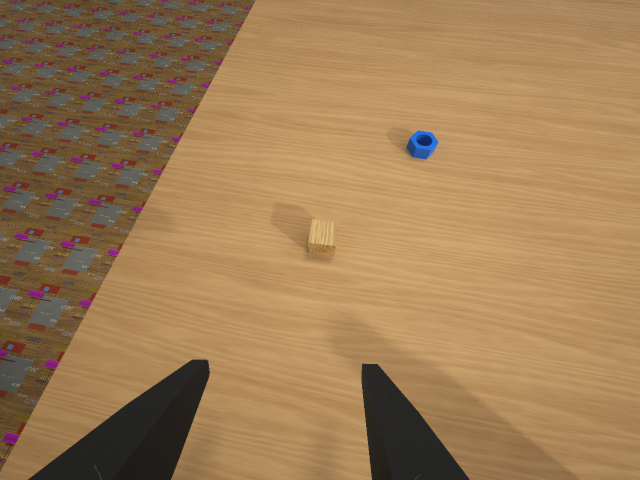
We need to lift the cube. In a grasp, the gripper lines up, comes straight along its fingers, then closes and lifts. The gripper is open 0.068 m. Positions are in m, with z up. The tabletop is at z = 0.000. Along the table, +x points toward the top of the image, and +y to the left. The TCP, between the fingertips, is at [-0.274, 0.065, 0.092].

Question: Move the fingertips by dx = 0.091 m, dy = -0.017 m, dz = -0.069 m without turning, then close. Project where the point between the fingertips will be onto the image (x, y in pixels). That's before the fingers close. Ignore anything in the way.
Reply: [322, 248]

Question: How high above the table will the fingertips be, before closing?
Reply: 0.023 m

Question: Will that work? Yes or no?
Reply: No
